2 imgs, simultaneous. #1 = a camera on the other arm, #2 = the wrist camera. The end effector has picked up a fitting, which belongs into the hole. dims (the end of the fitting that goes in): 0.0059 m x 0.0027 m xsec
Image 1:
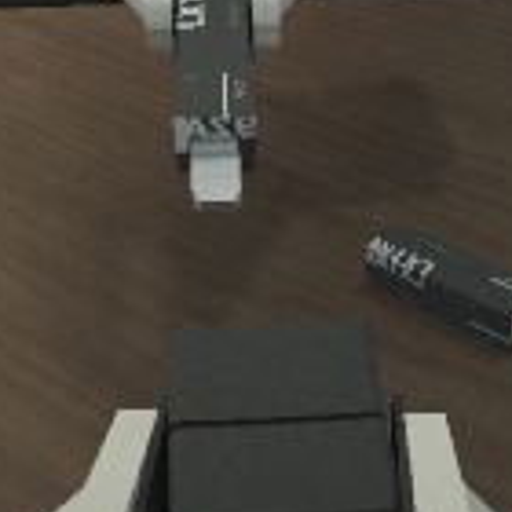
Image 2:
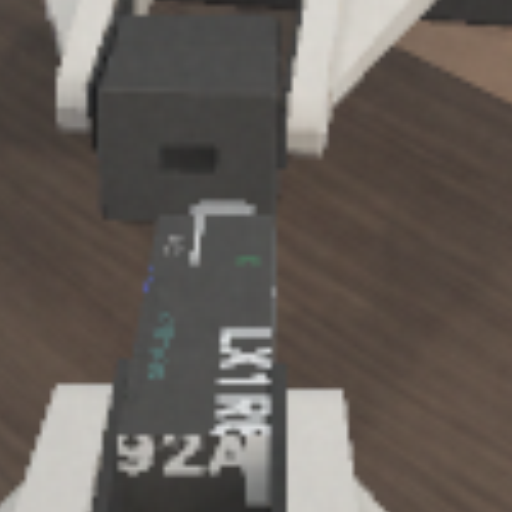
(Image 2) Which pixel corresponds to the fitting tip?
[223, 211]

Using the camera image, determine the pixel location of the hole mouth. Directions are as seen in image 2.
[187, 159]

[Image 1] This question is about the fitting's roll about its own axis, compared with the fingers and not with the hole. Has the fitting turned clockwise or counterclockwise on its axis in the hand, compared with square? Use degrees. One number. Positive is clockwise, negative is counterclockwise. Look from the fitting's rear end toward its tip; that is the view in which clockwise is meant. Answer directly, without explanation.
-1

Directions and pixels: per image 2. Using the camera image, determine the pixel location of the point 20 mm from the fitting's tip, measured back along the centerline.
[213, 311]

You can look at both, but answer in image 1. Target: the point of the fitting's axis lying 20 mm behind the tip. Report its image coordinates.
[214, 101]

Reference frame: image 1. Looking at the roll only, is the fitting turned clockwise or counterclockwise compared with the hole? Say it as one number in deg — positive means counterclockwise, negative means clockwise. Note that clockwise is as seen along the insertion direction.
+1

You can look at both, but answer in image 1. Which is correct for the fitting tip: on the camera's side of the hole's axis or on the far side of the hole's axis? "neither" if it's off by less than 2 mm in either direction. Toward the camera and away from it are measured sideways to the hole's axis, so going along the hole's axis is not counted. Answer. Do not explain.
Camera's side

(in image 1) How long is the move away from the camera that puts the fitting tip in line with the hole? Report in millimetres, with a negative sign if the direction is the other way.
+5.7

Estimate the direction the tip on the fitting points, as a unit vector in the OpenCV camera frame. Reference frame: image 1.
[0.11, 0.59, -0.80]

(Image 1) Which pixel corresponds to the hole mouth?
[270, 374]

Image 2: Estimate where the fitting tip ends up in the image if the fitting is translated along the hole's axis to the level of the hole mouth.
[232, 116]

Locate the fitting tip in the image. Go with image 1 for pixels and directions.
[217, 207]

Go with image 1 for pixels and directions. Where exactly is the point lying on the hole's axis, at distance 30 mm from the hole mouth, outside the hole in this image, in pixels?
[257, 196]

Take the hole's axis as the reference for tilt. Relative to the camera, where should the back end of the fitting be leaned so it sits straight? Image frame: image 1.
Away from the camera

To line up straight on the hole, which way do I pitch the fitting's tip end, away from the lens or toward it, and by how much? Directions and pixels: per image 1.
Toward the lens, 4°

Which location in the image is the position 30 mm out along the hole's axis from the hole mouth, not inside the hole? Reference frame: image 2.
[164, 303]

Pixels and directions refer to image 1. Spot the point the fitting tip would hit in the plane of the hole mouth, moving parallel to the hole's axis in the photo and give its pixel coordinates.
[220, 343]

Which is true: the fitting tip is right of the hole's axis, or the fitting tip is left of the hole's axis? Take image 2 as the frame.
Right

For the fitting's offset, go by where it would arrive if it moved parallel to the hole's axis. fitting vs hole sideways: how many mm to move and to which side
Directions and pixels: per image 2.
4.4 mm, left
